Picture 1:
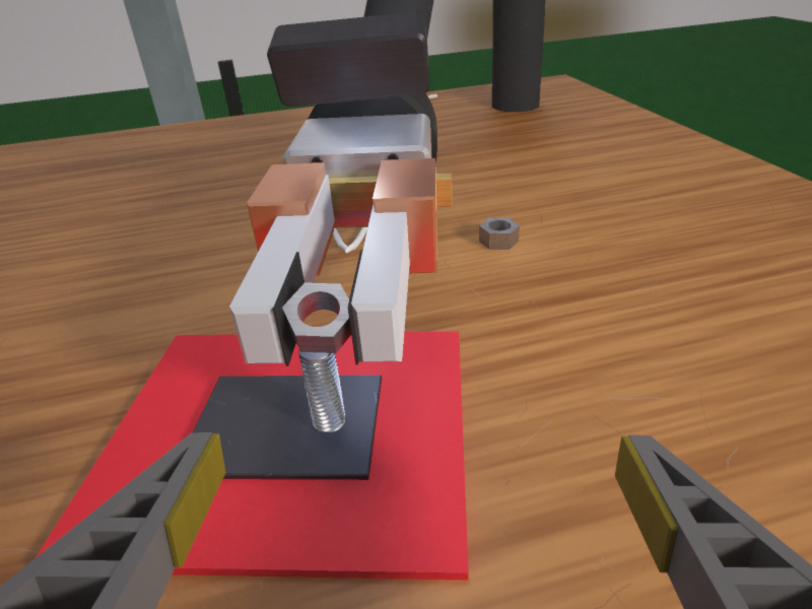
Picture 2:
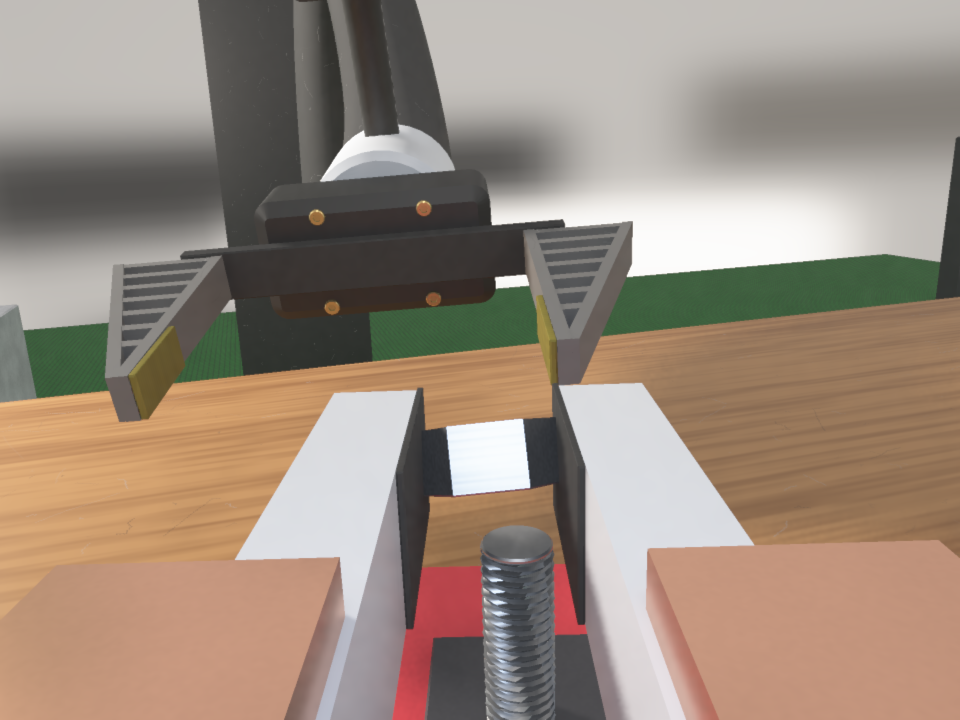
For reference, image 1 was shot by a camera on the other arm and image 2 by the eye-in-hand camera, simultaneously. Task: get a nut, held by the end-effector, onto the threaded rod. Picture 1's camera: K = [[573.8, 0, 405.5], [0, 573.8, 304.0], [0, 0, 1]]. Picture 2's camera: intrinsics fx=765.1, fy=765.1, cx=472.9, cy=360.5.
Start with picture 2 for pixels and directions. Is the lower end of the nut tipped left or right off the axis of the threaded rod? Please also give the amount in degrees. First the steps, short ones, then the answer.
Lower end at [493, 489]
10 mm back along its center line: [486, 425]
If it were straight, that would be at [491, 429]
The difference has a component of 5.1 px left
At about 6.45 px/mm, that's 5.1 / 6.45 = 0.8 mm
Its top leans asin(0.8 / 10) = 5° that way, so its lower end points right
=> Right, 5°
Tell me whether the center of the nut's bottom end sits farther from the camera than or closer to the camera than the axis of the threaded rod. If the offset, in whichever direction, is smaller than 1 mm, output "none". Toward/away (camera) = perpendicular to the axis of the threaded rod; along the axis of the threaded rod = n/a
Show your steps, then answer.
Picture 2: lower end at [493, 489], threaded rod at [516, 541]
Picture 1: lower end at [322, 326], threaded rod at [315, 348]
Let g be the gap along the axis, d the offset away from picture 2's camera, and s the offset to the right in picture 2
s ≈ -3.5 mm
In picture 2 it looks 7.9 mm out along the axis: 0.88 g + 0.48 d + 0.01 s = 7.9
In picture 1 it looks 6.5 mm out along the axis: 0.8 g - 0.58 d + 0.18 s = 6.5
Solving: g = 9.0 mm, d = 0.1 mm
=> none
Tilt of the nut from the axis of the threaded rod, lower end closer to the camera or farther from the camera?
Closer
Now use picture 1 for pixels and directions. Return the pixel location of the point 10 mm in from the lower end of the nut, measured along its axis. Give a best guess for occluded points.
[318, 309]
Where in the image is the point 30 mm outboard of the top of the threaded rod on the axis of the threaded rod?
[301, 269]
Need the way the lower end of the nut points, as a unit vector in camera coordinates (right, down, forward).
[0.00, 0.56, 0.83]
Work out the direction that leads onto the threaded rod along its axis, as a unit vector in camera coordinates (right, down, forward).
[0.06, 0.83, 0.56]
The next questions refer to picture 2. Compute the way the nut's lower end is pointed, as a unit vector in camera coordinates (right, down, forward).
[0.10, 0.99, -0.11]
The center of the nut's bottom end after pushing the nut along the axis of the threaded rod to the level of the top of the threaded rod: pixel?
[494, 541]
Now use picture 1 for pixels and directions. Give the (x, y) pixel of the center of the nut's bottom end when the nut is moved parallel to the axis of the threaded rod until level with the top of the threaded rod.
[326, 348]
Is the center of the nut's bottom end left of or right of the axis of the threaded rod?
Right
